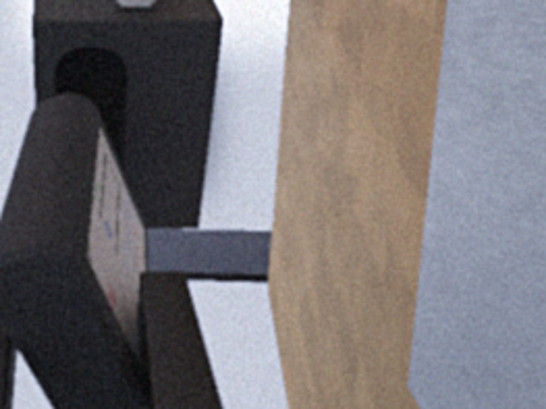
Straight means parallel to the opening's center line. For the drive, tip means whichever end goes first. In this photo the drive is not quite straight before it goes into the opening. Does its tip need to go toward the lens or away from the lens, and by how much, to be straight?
Toward the lens, 3°

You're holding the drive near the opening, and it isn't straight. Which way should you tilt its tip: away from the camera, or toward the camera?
toward

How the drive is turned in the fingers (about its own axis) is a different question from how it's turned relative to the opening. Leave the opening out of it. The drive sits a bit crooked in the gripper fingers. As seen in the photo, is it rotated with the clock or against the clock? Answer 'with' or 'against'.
against

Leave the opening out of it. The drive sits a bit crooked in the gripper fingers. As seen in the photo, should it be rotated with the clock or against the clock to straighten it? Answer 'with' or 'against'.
with

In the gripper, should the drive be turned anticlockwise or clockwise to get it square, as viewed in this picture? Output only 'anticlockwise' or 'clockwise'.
clockwise

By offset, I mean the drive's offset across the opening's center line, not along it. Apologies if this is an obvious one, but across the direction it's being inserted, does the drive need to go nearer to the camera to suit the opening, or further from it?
nearer

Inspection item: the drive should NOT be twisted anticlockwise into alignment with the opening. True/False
True

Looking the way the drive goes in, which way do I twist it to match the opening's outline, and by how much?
Clockwise, 22°

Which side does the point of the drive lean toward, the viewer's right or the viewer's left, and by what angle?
The viewer's right, 4°
